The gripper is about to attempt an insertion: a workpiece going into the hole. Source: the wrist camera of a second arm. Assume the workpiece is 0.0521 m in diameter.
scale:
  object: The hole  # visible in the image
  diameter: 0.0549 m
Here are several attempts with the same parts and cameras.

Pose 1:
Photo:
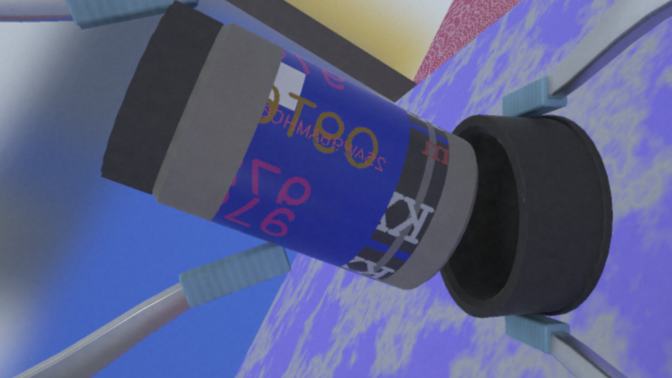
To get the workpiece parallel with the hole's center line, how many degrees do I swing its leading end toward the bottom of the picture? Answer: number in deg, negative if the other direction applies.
-22
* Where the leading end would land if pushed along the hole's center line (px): (466, 214)

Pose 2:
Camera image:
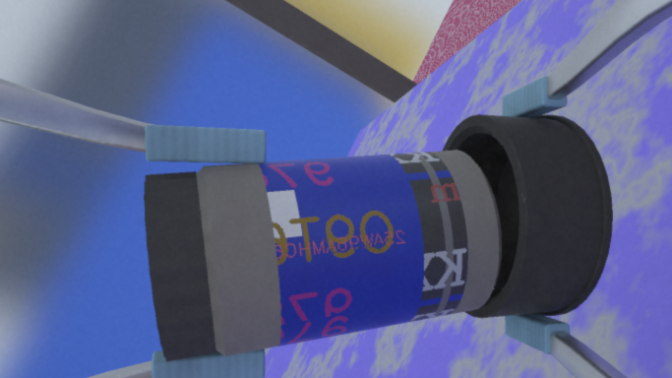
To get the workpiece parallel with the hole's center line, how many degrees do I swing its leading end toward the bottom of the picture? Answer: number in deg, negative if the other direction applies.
5
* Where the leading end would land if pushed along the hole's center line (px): (470, 229)

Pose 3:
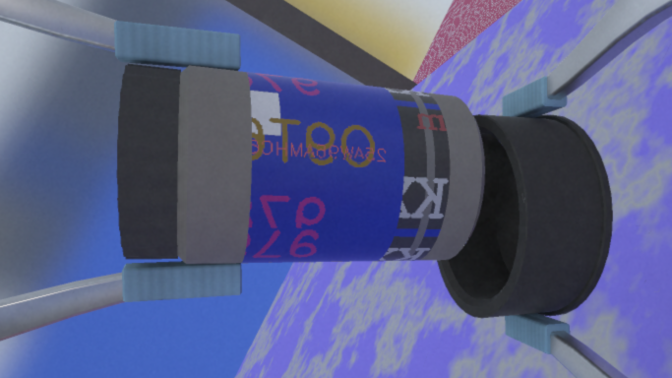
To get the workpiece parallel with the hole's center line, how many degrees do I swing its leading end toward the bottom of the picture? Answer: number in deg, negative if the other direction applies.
-2
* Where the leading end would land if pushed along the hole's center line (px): (471, 179)

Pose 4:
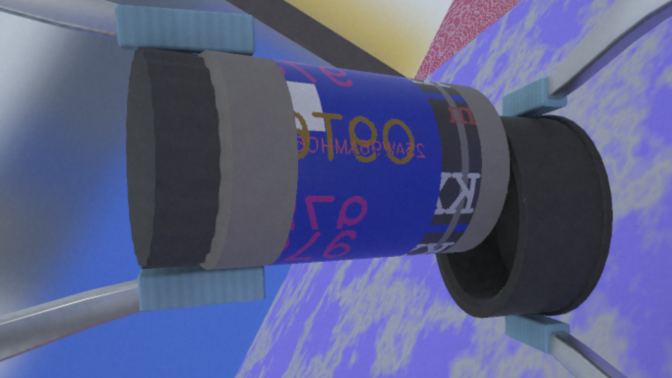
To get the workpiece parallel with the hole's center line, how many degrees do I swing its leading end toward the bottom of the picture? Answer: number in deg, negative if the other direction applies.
0
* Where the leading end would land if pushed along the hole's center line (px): (475, 170)

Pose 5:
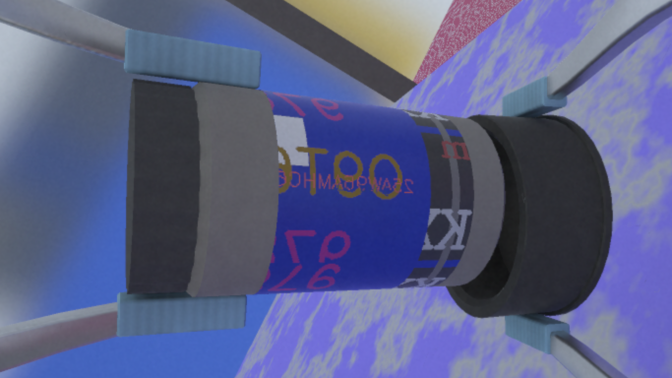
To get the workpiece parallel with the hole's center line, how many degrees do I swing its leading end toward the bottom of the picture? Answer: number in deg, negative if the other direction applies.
-2
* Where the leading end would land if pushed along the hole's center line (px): (478, 202)
